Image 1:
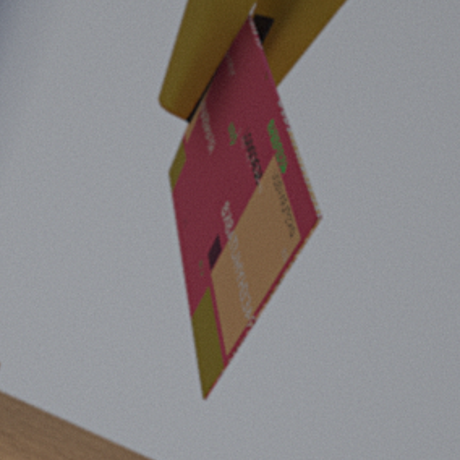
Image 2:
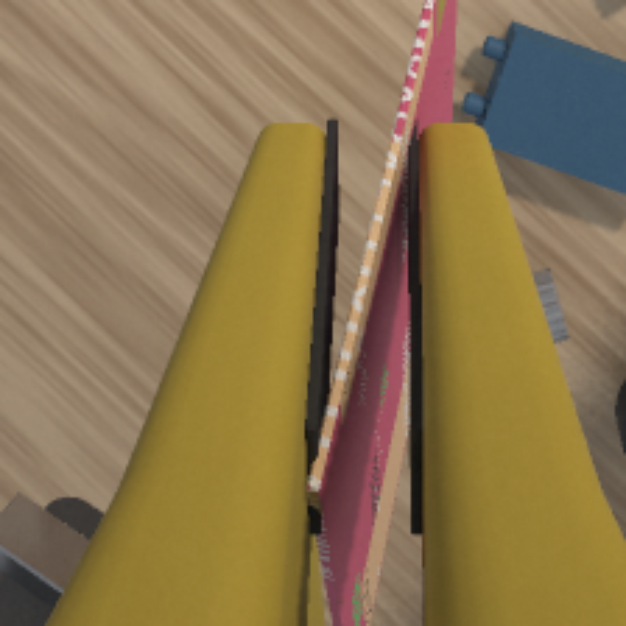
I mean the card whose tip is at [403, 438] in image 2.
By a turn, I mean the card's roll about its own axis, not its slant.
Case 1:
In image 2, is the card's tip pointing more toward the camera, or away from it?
Away
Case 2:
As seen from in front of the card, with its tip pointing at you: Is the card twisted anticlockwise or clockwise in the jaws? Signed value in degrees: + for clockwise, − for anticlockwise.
-13.0
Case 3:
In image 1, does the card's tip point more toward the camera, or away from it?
Toward
